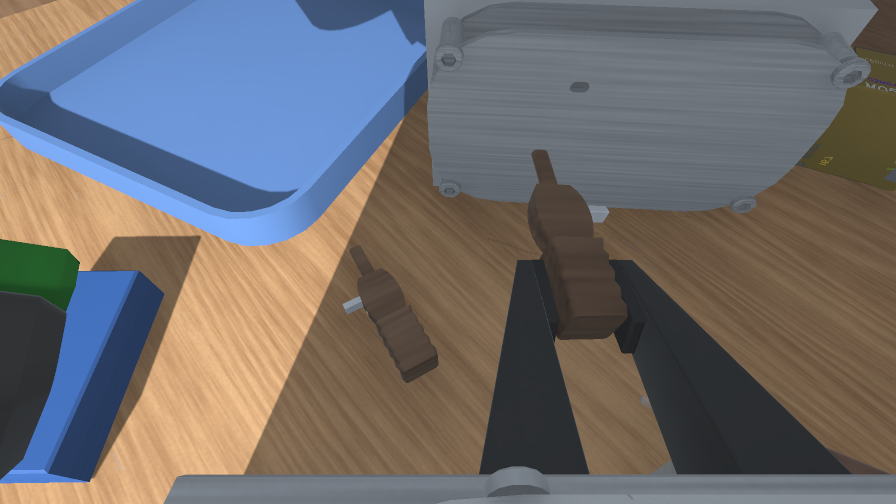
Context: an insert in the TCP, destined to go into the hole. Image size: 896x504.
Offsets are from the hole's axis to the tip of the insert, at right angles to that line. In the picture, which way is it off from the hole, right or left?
left
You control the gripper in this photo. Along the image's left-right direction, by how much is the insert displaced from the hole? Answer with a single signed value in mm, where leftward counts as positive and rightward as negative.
+9.9 mm
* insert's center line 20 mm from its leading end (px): (561, 225)
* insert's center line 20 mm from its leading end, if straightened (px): (543, 227)
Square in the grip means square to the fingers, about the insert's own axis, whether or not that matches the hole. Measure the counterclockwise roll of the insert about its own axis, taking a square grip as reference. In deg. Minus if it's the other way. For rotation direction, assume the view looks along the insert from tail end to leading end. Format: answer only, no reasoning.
-9.4
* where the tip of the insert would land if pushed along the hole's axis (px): (536, 104)
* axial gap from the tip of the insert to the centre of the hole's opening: 16.5 mm
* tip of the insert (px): (539, 153)
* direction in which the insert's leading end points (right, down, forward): [-0.10, -0.81, 0.58]
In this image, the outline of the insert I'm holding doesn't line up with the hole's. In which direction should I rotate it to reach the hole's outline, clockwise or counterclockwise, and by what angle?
Counterclockwise, 9.3°.
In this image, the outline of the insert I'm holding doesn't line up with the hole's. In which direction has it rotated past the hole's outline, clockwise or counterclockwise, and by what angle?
Clockwise, 9.3°.
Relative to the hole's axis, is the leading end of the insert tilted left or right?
left
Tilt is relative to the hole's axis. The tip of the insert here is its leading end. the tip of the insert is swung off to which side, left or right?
left
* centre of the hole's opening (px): (579, 87)
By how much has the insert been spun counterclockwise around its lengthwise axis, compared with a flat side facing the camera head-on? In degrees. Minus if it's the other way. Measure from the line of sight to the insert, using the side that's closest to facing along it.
-30.4
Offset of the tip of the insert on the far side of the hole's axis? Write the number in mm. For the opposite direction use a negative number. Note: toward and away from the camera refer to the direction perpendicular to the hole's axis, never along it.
+2.5
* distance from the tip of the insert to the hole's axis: 10.2 mm
